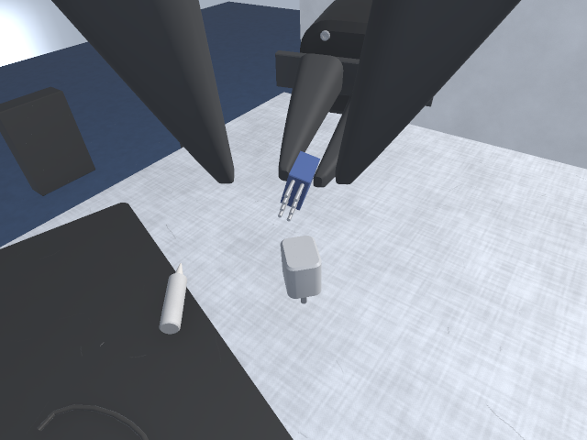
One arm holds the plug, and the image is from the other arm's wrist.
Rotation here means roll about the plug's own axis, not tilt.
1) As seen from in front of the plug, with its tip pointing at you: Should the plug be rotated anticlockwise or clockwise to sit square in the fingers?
Anticlockwise
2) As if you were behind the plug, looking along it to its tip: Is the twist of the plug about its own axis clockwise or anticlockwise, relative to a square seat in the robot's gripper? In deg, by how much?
15° anticlockwise
